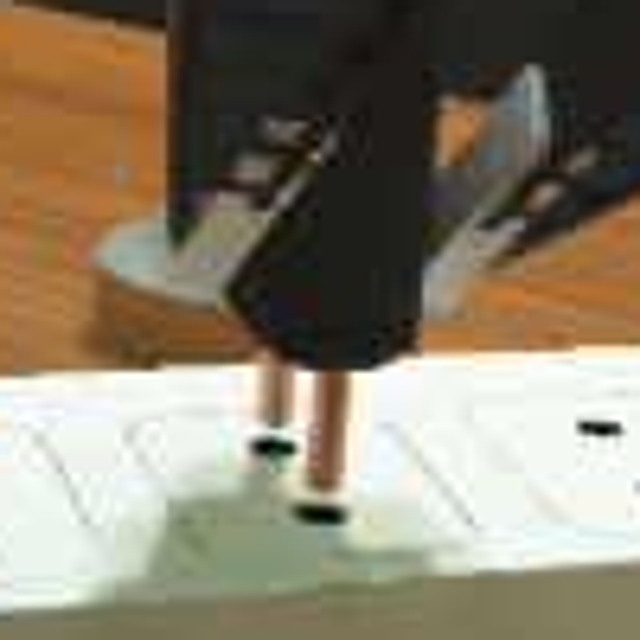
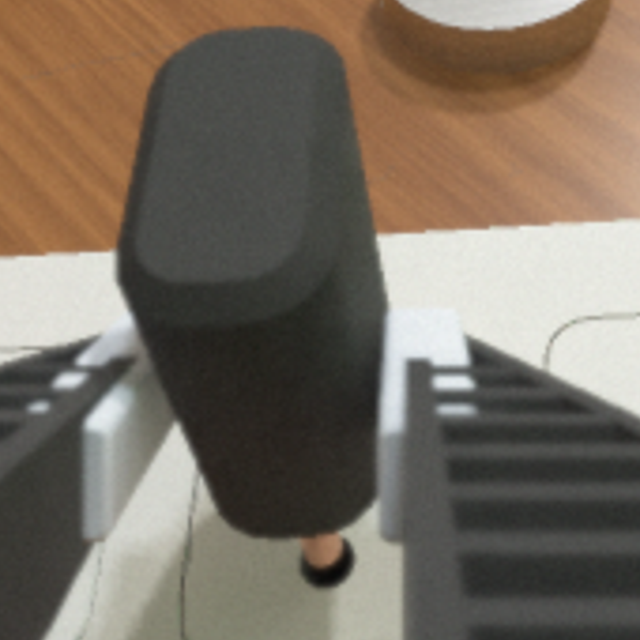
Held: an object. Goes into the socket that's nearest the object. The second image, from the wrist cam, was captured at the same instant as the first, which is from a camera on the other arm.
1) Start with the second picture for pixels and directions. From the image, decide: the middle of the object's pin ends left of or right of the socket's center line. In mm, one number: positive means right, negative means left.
0.0

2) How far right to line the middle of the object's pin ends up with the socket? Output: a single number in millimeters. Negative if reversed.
0.0

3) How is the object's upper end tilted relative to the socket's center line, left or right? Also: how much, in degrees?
0 deg

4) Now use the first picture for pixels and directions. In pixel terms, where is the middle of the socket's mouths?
x=296, y=479

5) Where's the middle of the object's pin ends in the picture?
x=298, y=455

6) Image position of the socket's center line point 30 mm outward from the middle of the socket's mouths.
x=315, y=234

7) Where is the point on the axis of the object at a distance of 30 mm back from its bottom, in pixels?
x=318, y=207

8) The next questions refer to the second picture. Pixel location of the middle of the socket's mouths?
x=330, y=480

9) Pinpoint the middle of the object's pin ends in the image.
x=327, y=468

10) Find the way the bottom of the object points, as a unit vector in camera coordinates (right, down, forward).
[0.09, 0.71, 0.69]

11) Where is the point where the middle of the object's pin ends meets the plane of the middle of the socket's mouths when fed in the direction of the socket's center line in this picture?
x=330, y=480

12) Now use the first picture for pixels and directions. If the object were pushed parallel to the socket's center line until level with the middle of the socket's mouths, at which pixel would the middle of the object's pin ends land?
x=296, y=479

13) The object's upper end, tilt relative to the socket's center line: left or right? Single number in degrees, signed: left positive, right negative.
0
